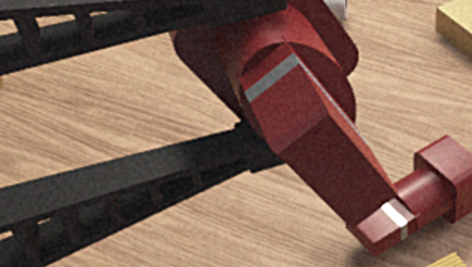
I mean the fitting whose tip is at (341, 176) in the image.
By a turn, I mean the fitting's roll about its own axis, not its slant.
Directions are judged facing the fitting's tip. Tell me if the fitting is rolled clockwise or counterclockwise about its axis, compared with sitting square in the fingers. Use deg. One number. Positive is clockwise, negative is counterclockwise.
-26
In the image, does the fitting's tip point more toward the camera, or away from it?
toward
